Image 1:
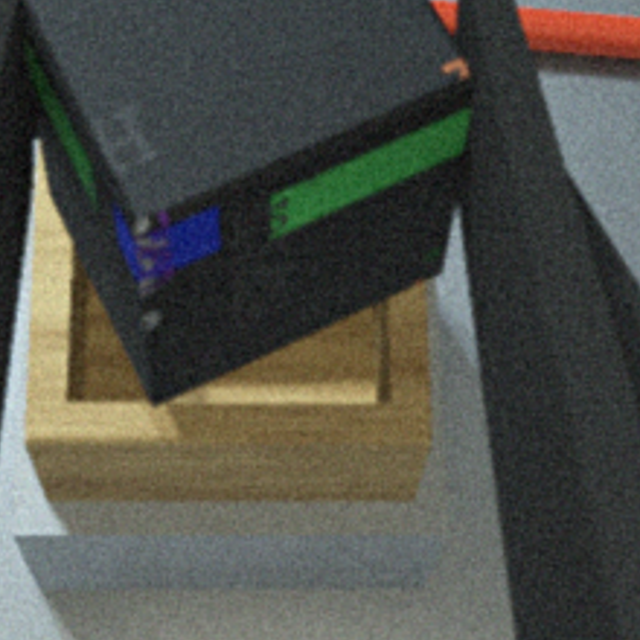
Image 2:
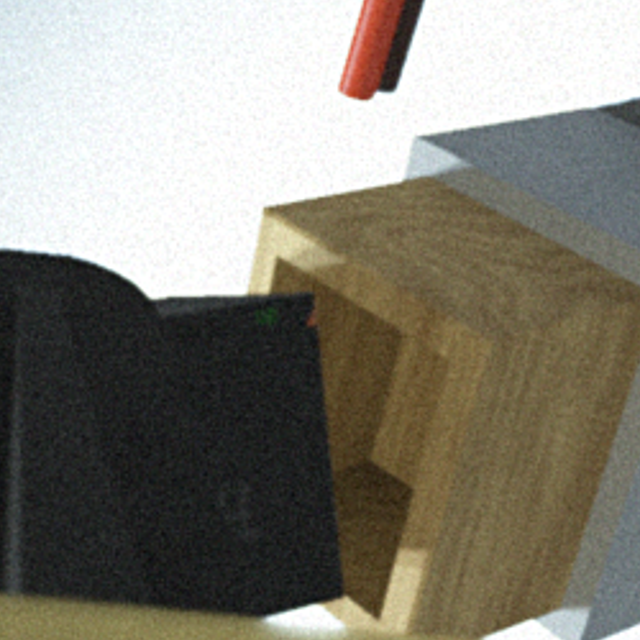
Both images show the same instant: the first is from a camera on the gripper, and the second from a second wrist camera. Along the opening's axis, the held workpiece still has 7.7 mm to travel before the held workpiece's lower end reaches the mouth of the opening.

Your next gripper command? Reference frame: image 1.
Tilt the held workpiece's back end 5° toward the viewer, pivoting on its leading end. Twist it 26° clockwise, as seen from its back end. Shift the held workpiece 0.13 cm to the left and 0.09 cm toward the viewer. Then slide it straight in.

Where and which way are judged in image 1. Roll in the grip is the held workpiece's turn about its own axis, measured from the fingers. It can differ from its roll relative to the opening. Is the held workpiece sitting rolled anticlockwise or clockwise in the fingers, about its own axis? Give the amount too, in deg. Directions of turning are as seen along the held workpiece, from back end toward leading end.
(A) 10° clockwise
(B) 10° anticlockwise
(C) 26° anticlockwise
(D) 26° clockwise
C
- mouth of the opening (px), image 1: x=228, y=278
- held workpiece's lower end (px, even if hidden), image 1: x=243, y=237
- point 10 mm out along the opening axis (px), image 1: x=228, y=239
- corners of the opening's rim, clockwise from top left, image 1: x=75, y=160, x=383, y=160, x=391, y=402, x=65, y=402
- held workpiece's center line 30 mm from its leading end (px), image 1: x=244, y=61
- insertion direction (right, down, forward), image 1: [0.00, 0.44, 0.90]
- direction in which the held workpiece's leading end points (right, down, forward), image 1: [0.00, 0.51, 0.86]
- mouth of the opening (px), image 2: x=327, y=437
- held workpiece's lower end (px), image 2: x=260, y=438
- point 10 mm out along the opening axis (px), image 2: x=244, y=461
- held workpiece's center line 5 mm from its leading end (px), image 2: x=214, y=447
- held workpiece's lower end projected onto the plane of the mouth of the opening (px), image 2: x=323, y=420
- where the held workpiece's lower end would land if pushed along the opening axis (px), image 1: x=243, y=267
